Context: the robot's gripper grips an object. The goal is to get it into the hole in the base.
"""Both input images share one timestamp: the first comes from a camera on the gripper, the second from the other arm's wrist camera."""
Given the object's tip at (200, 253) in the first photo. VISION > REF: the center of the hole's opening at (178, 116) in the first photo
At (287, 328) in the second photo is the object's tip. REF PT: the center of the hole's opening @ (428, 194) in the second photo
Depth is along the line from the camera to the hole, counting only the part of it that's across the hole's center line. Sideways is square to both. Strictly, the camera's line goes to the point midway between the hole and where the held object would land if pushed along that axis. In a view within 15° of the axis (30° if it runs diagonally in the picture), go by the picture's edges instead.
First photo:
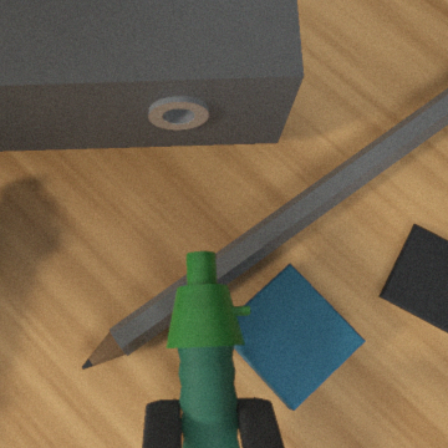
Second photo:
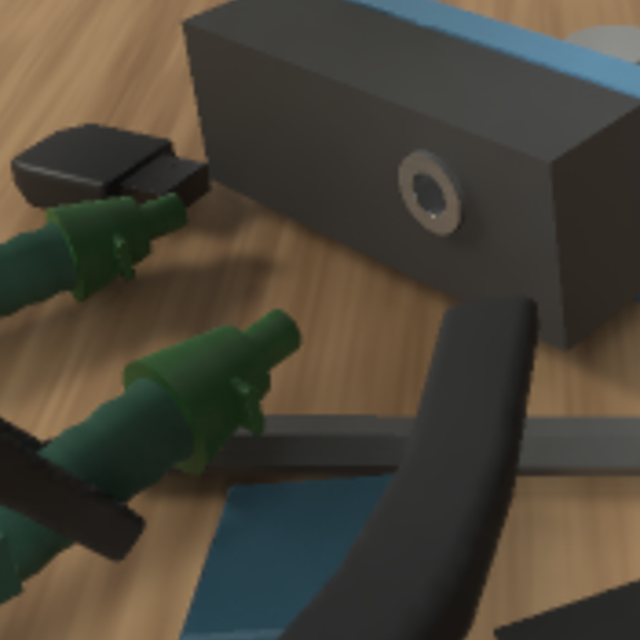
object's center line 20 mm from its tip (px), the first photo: (205, 352)
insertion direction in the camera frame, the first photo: [-0.02, -0.97, 0.25]
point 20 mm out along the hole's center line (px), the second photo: (319, 261)
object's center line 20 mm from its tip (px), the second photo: (155, 424)
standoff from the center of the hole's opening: 28.9 mm
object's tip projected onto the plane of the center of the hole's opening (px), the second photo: (449, 224)
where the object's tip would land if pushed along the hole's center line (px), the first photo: (195, 124)

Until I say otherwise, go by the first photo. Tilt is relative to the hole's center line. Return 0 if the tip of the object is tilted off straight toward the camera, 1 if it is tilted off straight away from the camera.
0

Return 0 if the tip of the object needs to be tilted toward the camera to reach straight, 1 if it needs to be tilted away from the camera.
1

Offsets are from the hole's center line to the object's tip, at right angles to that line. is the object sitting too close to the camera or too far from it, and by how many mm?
too far from the camera, 3.8 mm

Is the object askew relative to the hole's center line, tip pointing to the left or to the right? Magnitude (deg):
left, 1°

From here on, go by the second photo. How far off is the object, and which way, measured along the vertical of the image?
5.3 mm toward the bottom
